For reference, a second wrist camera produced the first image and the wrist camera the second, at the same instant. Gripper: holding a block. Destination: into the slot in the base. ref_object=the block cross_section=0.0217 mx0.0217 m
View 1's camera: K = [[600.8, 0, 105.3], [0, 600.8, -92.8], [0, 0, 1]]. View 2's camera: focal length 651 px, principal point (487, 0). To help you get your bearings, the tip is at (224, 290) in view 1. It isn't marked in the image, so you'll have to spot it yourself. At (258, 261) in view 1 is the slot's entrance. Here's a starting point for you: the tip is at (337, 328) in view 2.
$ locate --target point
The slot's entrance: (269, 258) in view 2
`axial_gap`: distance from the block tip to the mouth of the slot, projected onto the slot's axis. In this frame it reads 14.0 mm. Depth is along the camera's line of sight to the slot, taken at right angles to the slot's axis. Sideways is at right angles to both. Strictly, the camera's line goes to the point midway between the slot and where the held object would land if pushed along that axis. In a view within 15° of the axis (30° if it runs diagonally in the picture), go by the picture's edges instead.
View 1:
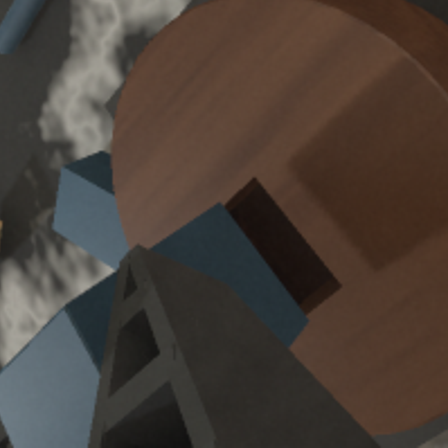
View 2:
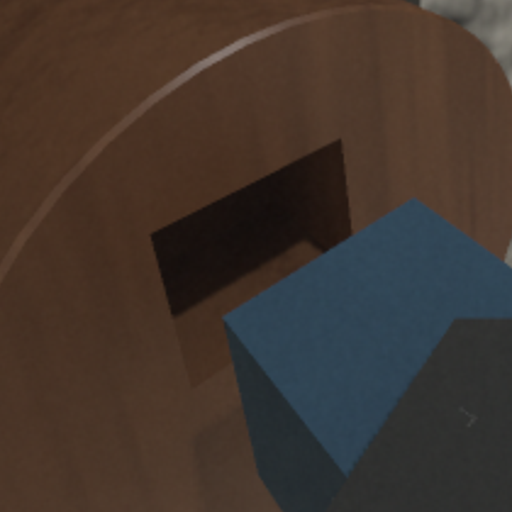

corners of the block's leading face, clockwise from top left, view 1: (153, 266), (220, 200), (310, 320), (228, 383)
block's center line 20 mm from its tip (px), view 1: (163, 347)
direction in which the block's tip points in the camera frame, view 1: [0.62, 0.06, 0.78]
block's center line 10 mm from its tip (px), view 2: (397, 390)
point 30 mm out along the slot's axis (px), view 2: (438, 435)
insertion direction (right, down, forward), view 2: [-0.72, -0.27, 0.64]
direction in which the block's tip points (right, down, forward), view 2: [-0.72, -0.27, 0.65]
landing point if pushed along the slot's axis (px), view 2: (270, 259)
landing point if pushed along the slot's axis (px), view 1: (258, 260)
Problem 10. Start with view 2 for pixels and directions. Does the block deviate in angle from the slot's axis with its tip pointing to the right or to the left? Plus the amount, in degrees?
0°
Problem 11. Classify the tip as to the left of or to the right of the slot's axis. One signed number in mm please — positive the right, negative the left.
0.1
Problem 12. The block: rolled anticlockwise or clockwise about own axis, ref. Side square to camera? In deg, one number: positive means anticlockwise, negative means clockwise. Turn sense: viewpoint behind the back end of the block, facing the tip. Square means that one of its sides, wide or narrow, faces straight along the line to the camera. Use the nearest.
-23
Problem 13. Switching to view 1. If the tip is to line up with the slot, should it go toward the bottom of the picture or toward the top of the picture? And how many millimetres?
0.2 mm down
